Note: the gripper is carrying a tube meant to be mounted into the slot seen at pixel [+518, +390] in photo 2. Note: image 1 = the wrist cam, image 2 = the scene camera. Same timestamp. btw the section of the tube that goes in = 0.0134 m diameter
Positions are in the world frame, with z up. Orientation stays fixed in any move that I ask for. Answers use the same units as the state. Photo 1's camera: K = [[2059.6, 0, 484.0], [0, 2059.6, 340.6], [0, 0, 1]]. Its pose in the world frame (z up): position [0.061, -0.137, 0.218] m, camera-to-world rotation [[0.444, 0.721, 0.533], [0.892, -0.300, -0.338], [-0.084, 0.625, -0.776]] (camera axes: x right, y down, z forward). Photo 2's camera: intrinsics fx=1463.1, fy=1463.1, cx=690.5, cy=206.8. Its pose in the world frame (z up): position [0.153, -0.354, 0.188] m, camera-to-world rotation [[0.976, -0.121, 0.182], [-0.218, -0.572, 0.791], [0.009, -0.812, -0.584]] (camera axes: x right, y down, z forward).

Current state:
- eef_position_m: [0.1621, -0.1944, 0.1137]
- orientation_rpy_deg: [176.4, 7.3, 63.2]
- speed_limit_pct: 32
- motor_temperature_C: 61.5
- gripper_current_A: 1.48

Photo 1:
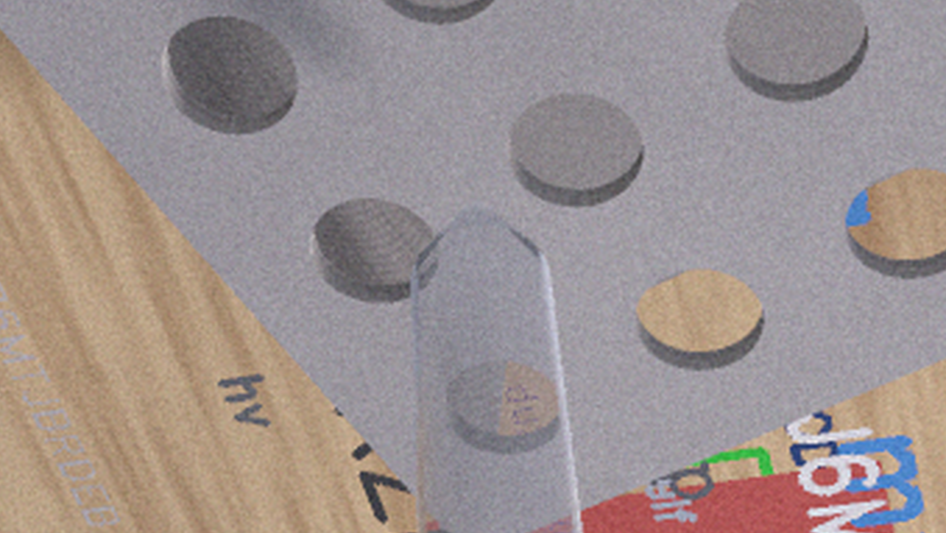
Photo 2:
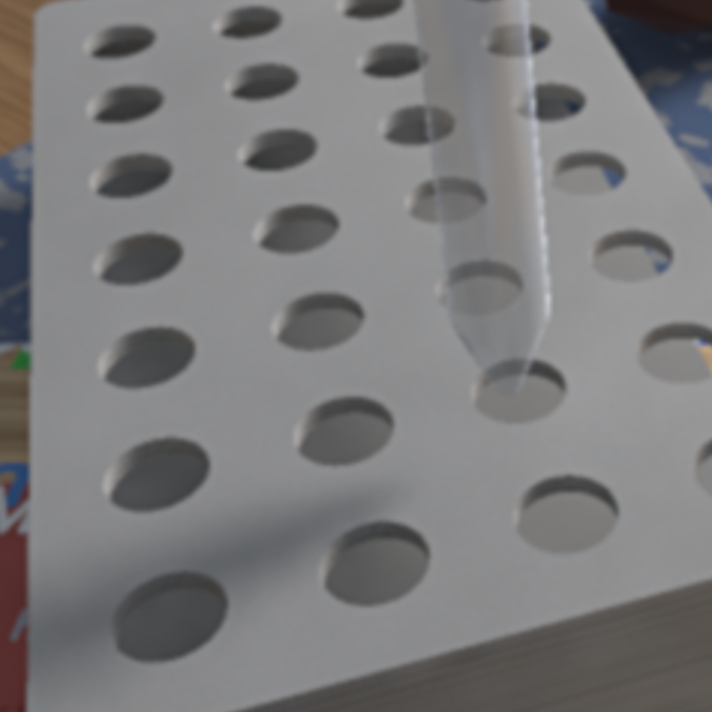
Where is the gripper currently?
[0.1621, -0.1944, 0.1137]
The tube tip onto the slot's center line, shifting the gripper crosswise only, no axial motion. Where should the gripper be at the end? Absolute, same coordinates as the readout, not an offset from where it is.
[0.1643, -0.1850, 0.1137]
